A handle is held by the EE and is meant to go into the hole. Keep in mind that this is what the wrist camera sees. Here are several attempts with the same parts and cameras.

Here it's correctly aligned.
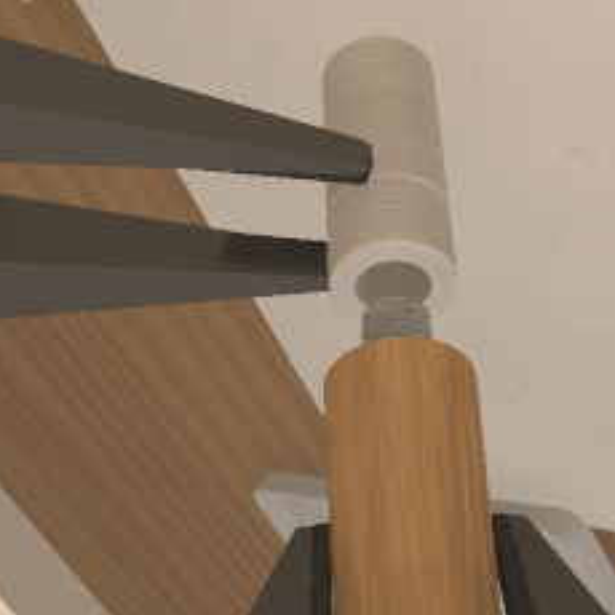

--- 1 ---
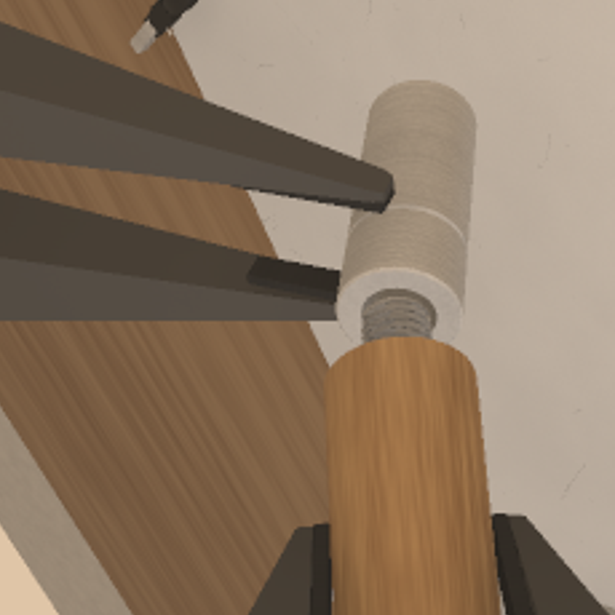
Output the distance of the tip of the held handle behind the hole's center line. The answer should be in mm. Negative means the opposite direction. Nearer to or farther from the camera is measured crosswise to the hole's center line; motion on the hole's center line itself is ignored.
-4
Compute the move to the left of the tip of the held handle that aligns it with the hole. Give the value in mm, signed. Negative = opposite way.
0
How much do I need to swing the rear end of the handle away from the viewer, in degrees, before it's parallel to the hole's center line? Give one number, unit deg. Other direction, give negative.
-4
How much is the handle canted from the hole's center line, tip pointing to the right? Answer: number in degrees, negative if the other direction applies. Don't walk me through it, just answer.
-9

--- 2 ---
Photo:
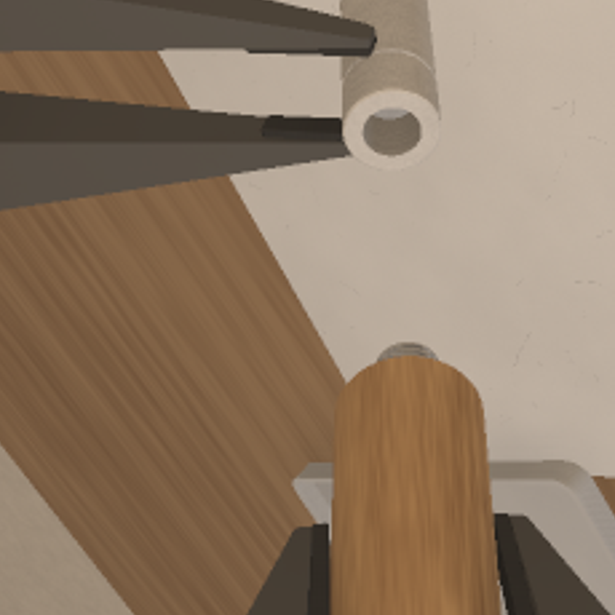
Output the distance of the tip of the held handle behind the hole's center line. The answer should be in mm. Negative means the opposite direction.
-7
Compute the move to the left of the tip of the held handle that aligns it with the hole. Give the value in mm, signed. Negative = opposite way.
0
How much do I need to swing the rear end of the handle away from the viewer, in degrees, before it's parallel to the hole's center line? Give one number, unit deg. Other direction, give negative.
11
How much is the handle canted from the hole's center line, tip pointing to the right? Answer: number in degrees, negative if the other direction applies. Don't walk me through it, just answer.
1

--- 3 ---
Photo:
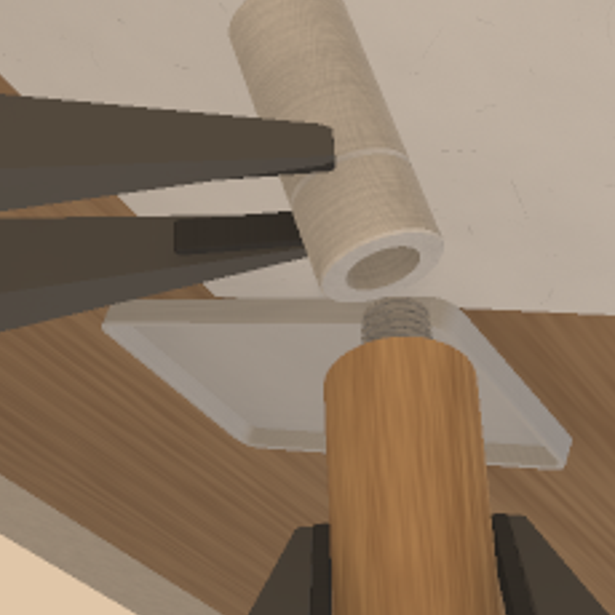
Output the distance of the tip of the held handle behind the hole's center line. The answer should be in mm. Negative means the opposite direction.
4
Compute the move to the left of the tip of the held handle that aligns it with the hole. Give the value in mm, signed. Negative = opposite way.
-1
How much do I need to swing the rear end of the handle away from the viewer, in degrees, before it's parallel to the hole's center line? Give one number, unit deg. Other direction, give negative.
17
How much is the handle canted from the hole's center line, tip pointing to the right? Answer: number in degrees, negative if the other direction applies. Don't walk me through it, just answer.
13

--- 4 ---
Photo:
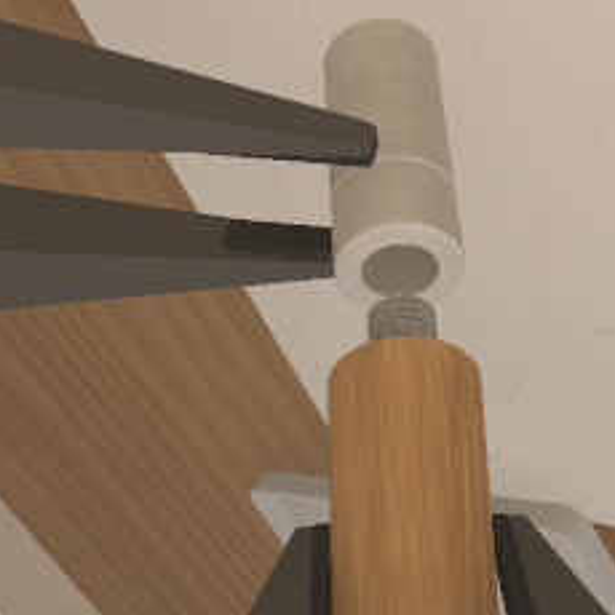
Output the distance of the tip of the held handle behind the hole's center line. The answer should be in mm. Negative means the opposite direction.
4
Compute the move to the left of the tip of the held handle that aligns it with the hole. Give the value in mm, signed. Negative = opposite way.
0
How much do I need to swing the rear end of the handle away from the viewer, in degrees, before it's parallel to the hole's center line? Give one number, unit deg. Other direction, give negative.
-1
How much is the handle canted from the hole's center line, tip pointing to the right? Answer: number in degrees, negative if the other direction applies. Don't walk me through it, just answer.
2

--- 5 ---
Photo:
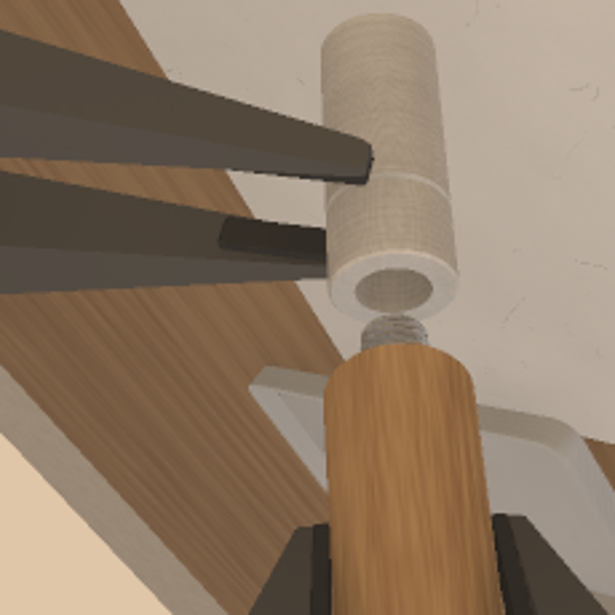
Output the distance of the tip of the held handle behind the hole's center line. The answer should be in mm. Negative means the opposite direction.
6
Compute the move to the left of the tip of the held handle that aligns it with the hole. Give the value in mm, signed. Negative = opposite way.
0
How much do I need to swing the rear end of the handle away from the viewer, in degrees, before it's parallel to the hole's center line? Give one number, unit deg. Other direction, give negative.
14
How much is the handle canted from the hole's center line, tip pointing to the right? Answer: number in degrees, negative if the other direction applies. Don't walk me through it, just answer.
-1

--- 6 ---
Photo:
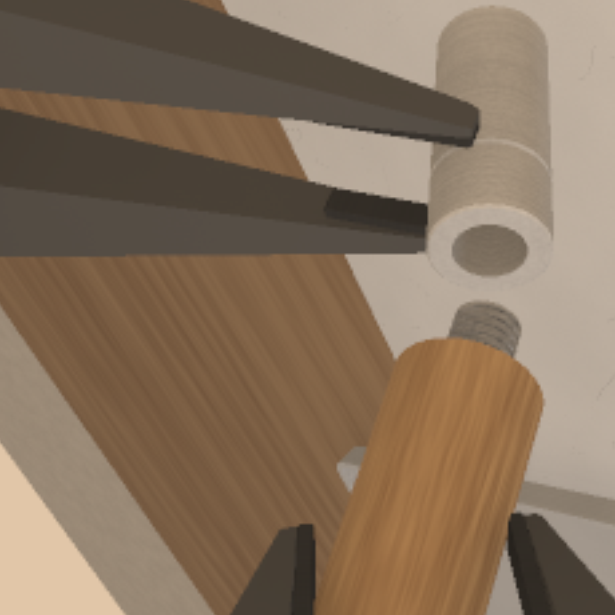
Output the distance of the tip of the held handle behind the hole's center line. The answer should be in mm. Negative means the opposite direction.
2
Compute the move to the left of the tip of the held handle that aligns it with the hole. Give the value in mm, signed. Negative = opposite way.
0
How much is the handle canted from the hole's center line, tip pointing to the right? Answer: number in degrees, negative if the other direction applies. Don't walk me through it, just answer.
13

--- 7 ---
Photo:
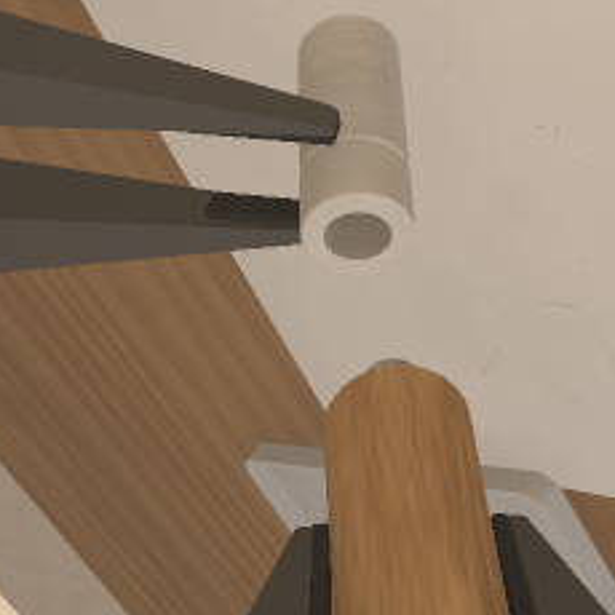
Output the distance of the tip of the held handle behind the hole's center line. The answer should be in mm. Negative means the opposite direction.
1
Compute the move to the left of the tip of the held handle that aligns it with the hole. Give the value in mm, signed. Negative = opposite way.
4
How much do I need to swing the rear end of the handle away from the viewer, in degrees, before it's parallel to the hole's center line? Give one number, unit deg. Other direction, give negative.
22
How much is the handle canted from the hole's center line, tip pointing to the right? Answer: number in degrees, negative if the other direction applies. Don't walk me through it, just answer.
-1
